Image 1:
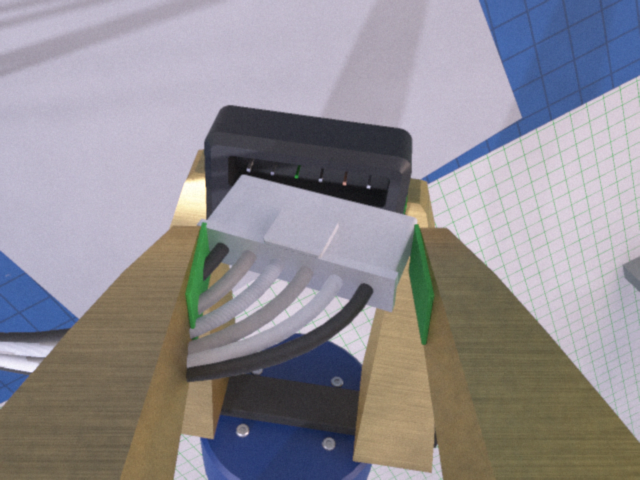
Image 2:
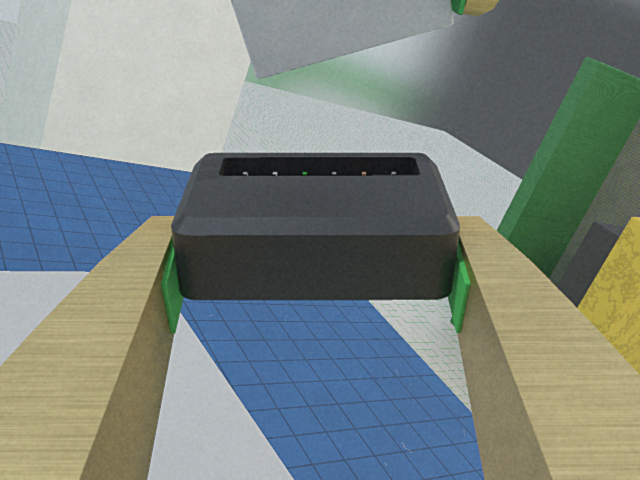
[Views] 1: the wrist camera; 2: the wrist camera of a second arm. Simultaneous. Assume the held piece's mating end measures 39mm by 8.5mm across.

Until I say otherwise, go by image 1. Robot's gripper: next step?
Tilt the held piece's tail end 14° right and 7° closer to the camera, pivoting on its leading end. Roll it 4° clockwise, as seen from its tail end. Move the held piece 0.55 cm left and 0.92 cm farther from the camera. Then slide it straight in.

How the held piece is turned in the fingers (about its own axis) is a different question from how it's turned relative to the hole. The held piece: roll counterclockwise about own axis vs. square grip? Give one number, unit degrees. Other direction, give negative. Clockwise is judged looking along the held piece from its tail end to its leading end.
1
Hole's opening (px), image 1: [307, 181]
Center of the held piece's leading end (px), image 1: [326, 209]
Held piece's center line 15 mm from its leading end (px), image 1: [298, 257]
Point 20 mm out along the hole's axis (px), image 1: [295, 232]
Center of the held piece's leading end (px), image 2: [351, 45]
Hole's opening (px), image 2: [319, 166]
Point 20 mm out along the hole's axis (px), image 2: [319, 67]
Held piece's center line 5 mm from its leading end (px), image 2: [346, 20]
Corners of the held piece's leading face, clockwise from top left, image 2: [255, 64], [443, 11], [454, 24], [256, 80]
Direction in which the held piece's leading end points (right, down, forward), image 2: [0.25, 0.78, 0.58]
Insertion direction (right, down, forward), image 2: [0.00, 0.86, 0.51]
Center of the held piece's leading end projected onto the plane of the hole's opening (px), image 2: [348, 149]
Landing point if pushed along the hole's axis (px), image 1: [336, 155]

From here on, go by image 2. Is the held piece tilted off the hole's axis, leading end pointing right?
Yes

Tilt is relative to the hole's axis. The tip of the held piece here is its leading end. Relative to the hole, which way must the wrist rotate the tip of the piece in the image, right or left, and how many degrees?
Left, 14 degrees

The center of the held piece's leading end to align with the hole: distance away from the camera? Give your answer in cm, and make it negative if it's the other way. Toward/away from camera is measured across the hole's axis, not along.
-0.89

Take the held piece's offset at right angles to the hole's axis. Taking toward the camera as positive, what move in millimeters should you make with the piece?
8.9 mm
